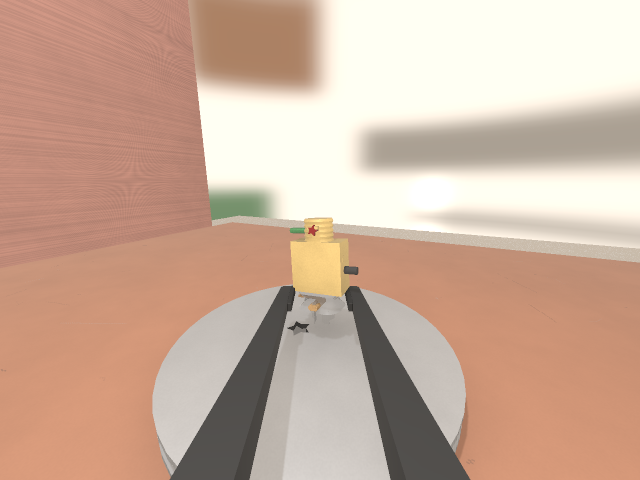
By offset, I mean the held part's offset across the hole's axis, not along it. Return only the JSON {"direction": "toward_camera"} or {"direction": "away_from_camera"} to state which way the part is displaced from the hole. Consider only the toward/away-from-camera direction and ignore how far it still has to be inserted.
{"direction": "toward_camera"}

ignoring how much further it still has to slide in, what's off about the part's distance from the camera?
it's too close

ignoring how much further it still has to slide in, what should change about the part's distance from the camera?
make it farther

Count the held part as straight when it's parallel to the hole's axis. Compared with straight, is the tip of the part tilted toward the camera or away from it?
The tip is tilted 4.8° toward the camera.

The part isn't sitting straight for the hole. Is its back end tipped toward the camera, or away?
Away

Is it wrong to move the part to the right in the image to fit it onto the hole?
Yes

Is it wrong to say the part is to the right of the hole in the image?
No

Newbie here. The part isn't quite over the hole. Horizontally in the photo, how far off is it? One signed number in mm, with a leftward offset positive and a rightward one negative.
-15.7 mm

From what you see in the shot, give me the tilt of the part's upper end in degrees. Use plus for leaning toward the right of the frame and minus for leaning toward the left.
-2.4°

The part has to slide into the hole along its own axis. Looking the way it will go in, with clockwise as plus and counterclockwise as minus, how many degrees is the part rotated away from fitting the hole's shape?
+24.3°

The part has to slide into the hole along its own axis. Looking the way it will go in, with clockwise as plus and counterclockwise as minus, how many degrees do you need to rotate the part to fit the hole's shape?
-24.3°

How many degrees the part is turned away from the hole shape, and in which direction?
24.3° clockwise
